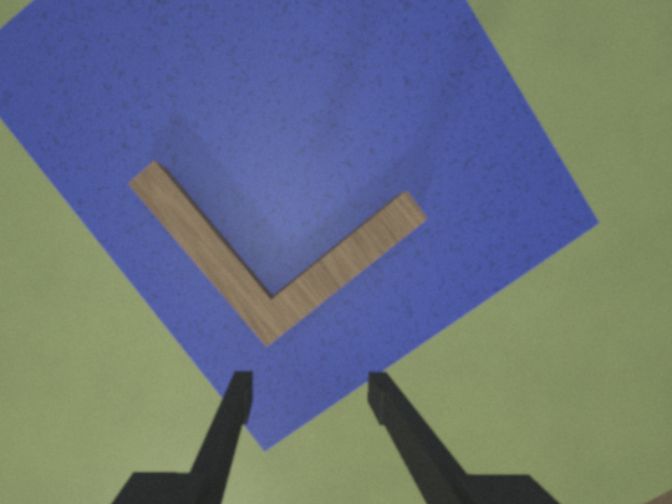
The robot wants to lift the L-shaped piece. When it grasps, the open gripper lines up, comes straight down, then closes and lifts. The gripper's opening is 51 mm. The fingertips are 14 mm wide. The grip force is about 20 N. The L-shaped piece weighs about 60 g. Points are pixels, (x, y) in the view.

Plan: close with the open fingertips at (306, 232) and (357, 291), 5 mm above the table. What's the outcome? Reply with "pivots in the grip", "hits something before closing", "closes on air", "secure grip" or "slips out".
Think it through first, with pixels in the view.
Way in: clear.
The fingers overlap it by 16 mm from their tips.
Width at the pads: 21 mm
Once gripped, the pads press on it head-on.
Weight: about 60 g
Center of mass: (274, 257), 40 mm horizontally from the middle of where it's gripped
The pads can hold that.
Answer: secure grip
